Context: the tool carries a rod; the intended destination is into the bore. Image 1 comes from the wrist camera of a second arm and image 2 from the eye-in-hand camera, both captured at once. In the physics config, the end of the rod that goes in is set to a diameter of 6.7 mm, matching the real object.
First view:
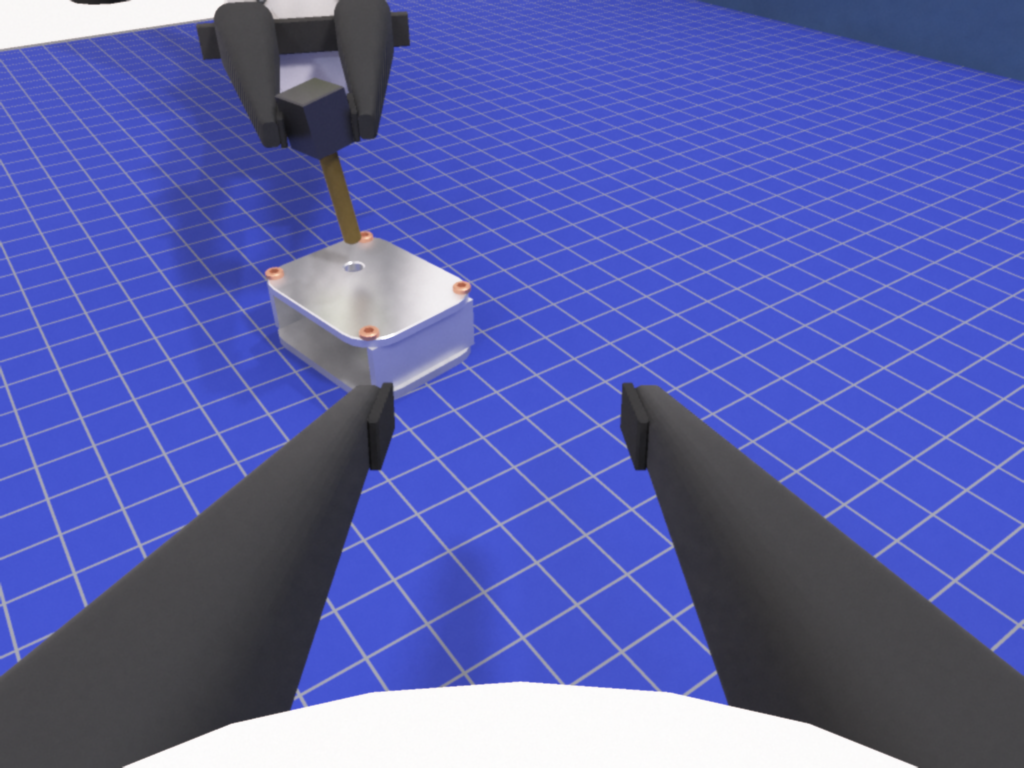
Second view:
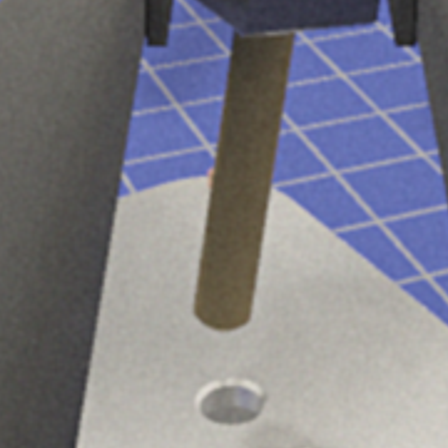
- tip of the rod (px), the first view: (353, 241)
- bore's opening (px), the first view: (353, 266)
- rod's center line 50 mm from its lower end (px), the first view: (315, 111)
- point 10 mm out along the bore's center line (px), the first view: (350, 242)
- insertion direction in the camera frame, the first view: [0.01, 0.80, 0.60]
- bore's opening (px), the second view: (231, 401)
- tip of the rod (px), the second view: (220, 320)
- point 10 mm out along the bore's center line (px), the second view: (230, 326)
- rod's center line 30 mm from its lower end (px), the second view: (258, 74)
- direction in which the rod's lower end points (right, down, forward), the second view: [-0.14, 0.95, 0.27]
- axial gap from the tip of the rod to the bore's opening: 10.7 mm
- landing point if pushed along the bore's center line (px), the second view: (221, 400)
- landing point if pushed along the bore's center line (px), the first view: (356, 266)
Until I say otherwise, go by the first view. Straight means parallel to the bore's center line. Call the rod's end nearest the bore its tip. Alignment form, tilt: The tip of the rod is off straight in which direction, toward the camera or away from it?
The tip is off straight by 3° away from the camera.
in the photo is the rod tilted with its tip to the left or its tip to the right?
right
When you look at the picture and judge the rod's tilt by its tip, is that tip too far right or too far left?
The tip is too far right.
